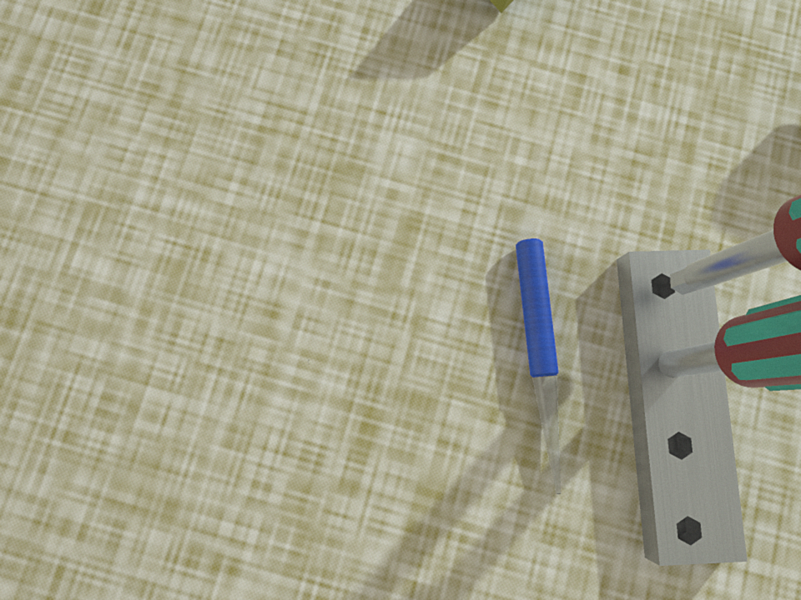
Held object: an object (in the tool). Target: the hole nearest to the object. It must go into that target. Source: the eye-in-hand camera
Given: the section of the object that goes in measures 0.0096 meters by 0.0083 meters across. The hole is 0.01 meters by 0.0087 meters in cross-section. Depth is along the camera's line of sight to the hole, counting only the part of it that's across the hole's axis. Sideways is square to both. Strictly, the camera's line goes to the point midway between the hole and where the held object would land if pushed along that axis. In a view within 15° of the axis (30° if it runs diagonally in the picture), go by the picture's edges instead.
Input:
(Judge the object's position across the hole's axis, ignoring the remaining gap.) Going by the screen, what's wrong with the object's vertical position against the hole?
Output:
It's low
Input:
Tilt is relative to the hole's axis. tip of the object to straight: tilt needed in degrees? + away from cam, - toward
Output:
+4°
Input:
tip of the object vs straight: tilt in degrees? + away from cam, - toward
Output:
-4°
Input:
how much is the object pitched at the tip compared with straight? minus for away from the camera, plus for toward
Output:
+4°
